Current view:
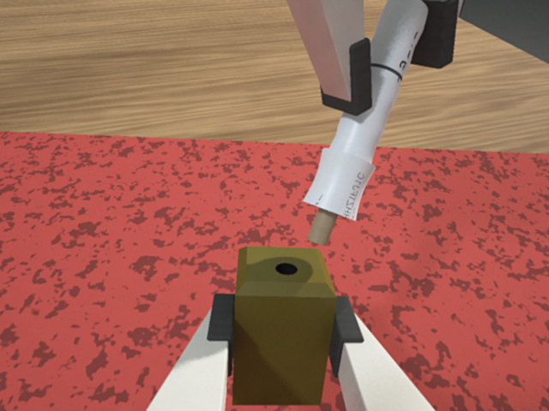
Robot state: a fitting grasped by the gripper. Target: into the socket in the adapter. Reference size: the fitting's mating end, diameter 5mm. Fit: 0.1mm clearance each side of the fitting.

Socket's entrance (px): [286, 268]
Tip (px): [316, 242]
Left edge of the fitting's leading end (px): [306, 238]
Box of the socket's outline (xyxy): [275, 263, 297, 275]
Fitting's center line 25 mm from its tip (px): [354, 145]
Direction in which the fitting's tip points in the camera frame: [-0.36, 0.93, 0.03]
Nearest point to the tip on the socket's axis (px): [288, 248]
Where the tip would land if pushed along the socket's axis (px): [314, 261]
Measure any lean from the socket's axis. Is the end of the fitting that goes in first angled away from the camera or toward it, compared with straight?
toward
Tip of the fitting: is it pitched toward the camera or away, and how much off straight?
Toward, 22°
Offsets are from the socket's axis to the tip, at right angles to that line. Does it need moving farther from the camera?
No.
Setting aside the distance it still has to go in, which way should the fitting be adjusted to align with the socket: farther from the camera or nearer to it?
Nearer
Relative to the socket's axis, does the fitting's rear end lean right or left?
Right
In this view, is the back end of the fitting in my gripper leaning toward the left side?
No
